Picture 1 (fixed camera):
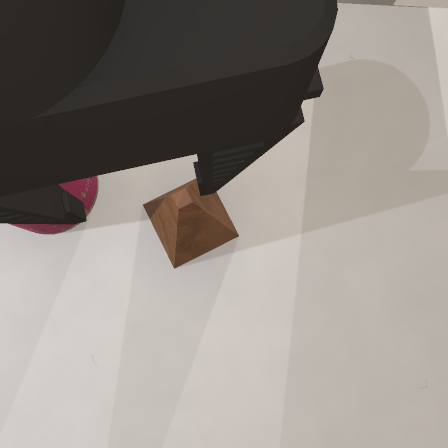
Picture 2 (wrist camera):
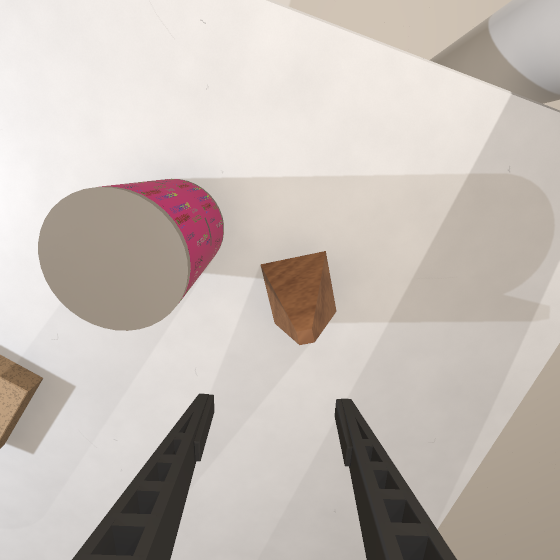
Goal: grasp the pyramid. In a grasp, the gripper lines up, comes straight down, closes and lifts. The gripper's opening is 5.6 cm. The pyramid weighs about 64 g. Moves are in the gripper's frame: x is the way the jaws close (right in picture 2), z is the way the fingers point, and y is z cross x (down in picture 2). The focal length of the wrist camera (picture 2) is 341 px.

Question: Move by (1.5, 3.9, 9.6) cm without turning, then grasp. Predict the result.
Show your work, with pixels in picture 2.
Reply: Open fingertips: (259, 363) and (332, 365)
Their height above the table: 4.5 cm
Way in: clear.
Between the pads: nothing. They close 2.2 cm to the side of it.
Answer: The fingers miss it, and close on air.
